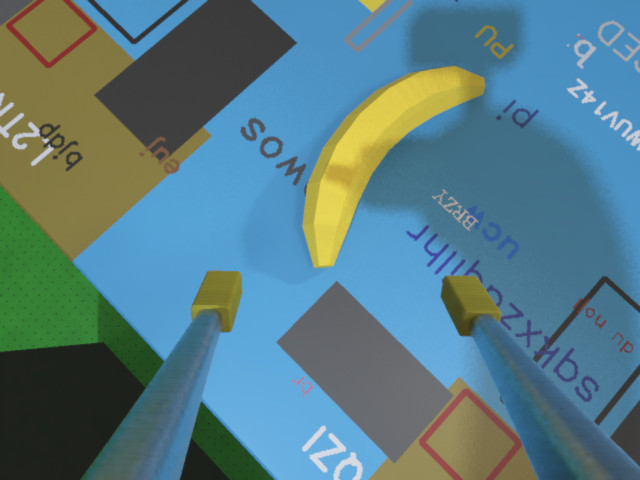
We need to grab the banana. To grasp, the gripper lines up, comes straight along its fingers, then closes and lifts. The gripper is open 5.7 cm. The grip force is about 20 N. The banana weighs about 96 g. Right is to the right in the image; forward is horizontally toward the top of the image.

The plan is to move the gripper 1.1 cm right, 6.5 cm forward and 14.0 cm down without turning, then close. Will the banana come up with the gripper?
Yes.

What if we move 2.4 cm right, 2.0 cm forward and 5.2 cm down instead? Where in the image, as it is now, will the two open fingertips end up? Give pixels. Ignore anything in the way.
(322, 246) and (460, 249)

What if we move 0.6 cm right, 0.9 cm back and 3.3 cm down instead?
(273, 317) and (433, 320)

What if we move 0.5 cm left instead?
(223, 282) and (423, 286)

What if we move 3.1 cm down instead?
(254, 290) and (415, 293)

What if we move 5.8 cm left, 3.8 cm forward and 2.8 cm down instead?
(93, 183) and (253, 187)

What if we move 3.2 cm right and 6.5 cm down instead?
(339, 296) and (471, 298)

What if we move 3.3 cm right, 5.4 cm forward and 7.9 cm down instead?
(337, 185) and (455, 188)

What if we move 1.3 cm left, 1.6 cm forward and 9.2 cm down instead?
(242, 266) and (357, 268)
